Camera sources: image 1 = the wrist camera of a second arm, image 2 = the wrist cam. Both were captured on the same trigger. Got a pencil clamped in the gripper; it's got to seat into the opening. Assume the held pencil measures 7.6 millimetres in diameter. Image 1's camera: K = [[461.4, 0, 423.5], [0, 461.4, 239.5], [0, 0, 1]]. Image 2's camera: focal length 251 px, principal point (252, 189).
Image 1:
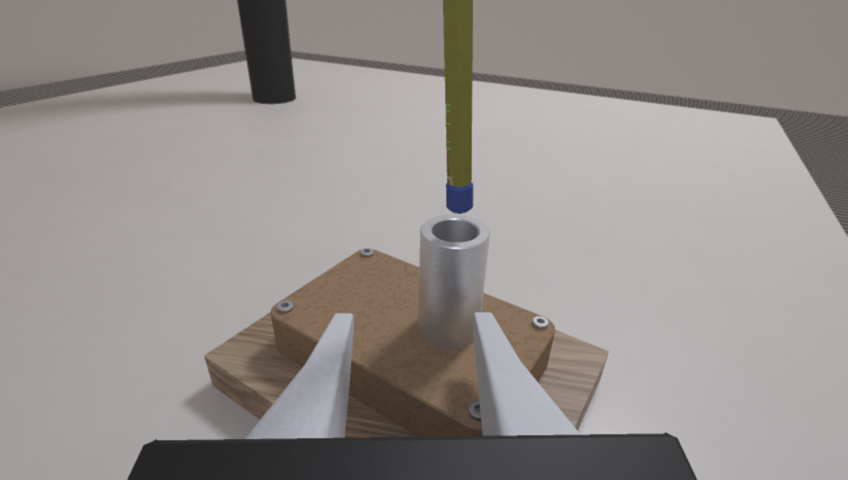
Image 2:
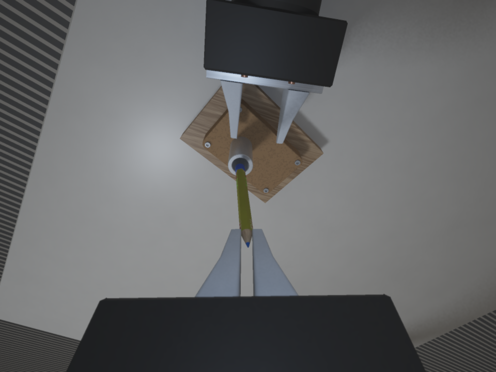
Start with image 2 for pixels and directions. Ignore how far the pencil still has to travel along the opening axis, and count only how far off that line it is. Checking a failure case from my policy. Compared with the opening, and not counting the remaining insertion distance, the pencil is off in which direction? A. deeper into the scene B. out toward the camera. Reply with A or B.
B

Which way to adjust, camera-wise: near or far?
Far.

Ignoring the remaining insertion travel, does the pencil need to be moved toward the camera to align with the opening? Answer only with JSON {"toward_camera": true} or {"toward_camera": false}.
{"toward_camera": false}

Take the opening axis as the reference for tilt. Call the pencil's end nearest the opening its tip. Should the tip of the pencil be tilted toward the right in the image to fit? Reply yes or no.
yes

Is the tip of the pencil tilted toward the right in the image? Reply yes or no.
no
